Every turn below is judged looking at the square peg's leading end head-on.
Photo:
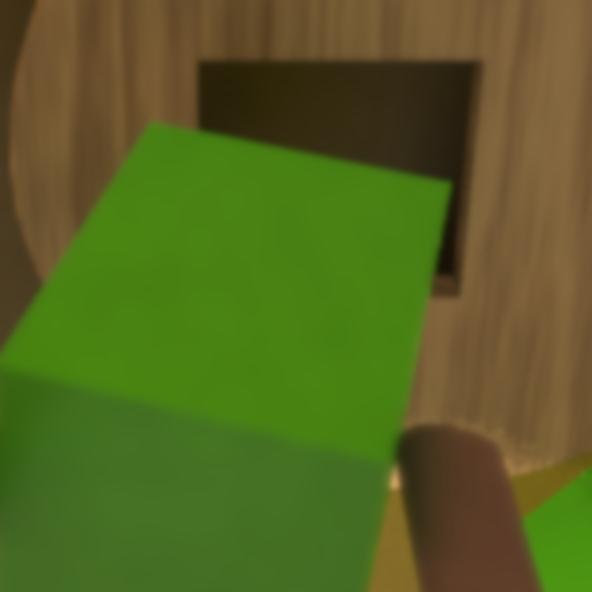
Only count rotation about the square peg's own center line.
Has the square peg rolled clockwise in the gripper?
no
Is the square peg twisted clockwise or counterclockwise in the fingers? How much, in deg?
counterclockwise, 4 deg
